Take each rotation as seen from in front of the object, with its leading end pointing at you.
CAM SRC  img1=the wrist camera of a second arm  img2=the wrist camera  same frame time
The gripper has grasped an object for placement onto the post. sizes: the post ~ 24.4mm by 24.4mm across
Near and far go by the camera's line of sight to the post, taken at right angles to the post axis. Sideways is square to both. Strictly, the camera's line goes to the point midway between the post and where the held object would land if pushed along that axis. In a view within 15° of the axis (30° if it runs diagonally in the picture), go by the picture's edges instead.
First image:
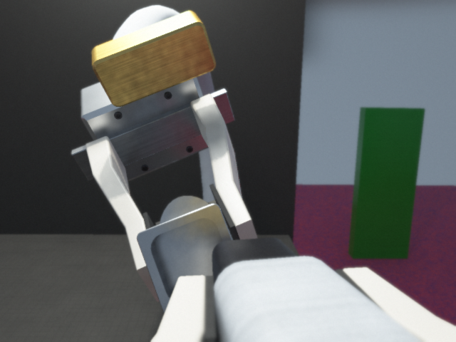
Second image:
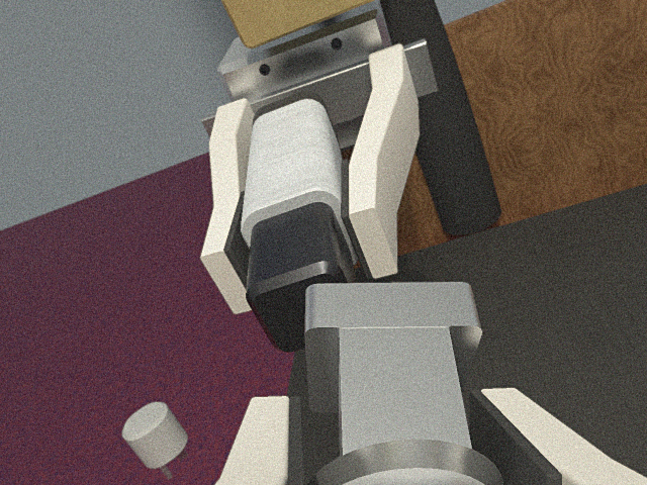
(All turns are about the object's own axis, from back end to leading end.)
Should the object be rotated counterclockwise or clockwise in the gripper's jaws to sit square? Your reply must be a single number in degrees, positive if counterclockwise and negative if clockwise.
2.2
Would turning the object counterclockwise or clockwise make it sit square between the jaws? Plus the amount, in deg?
counterclockwise, 2.2°
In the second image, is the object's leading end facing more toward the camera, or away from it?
away
